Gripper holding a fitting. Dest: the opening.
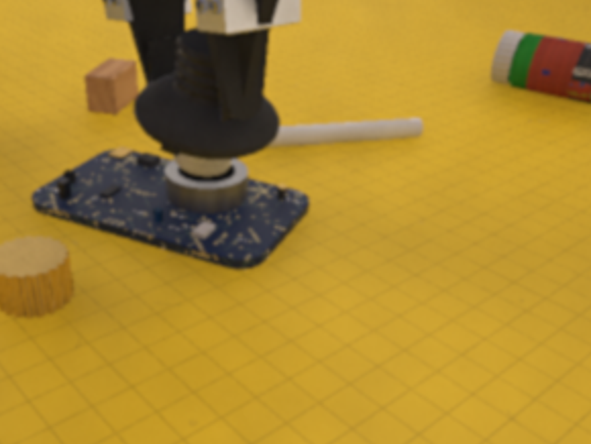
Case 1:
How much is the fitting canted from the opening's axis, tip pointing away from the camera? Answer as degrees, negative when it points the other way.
7.9
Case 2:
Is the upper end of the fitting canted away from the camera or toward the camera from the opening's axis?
toward
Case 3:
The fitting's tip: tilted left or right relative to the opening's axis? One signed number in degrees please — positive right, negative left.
-6.1
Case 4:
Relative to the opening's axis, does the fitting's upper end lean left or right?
right
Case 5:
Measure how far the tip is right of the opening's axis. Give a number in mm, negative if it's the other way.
-1.8
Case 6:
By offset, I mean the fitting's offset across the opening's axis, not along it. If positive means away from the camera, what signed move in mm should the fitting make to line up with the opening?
+12.0 mm
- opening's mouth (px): (206, 170)
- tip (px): (202, 160)
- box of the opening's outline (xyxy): [177, 158, 235, 182]
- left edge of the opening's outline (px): (177, 169)
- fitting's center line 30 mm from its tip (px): (210, 93)
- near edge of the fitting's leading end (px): (202, 175)
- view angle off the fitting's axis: 58.7°
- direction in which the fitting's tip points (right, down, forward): [-0.15, 0.73, 0.67]
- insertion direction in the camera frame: [-0.04, 0.82, 0.57]
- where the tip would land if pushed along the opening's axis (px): (202, 181)
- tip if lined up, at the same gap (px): (206, 149)
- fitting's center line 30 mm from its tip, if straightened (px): (202, 88)
